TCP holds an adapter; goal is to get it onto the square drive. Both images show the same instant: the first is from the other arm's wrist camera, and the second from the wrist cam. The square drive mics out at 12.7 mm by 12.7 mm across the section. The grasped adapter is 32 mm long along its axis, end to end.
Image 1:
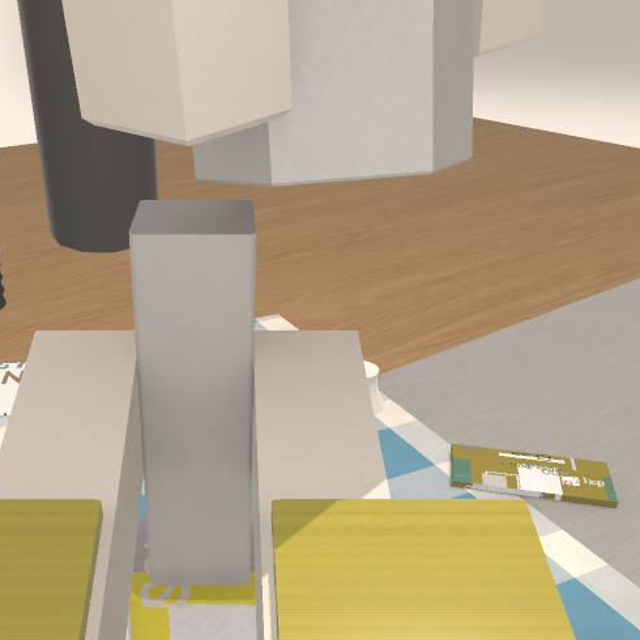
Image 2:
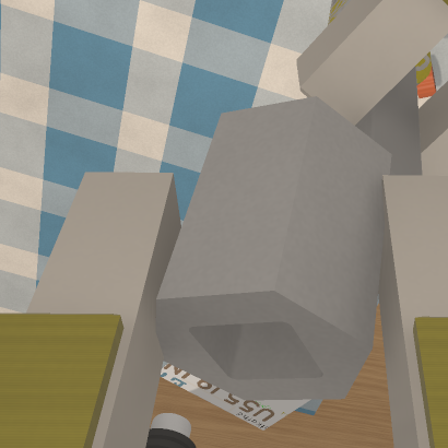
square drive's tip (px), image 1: (194, 216)
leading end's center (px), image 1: (333, 170)
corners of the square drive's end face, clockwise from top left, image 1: (140, 199), (252, 199), (256, 234), (127, 234)
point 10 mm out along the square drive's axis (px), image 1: (192, 118)
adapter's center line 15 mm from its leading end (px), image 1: (328, 13)
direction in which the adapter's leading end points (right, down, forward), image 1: [0.08, 0.94, 0.32]
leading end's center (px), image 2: (298, 166)
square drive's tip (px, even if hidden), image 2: (370, 199)
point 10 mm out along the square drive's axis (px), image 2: (369, 240)
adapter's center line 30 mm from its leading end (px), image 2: (260, 341)
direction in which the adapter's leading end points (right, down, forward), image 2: [0.15, -0.75, 0.64]
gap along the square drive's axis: 4.6 mm
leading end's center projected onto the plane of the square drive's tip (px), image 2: (301, 148)
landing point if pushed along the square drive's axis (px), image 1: (330, 213)
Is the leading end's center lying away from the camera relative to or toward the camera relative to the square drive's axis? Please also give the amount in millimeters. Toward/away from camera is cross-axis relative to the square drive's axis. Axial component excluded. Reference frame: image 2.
toward, 8.6 mm
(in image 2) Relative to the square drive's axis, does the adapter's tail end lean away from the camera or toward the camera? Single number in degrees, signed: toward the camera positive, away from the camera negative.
-10
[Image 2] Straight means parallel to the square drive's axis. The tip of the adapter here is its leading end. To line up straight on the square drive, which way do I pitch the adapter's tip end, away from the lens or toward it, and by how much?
Away from the lens, 10°
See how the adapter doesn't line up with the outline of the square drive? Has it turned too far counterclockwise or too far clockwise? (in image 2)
clockwise
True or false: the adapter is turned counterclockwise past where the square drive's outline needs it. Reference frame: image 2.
False
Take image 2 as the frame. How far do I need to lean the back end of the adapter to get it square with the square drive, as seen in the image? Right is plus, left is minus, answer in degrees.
3°
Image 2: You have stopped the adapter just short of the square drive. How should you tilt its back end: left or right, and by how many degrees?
Right, 3°
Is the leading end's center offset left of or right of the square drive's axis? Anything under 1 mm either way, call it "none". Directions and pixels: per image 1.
right
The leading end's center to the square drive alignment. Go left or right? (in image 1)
left
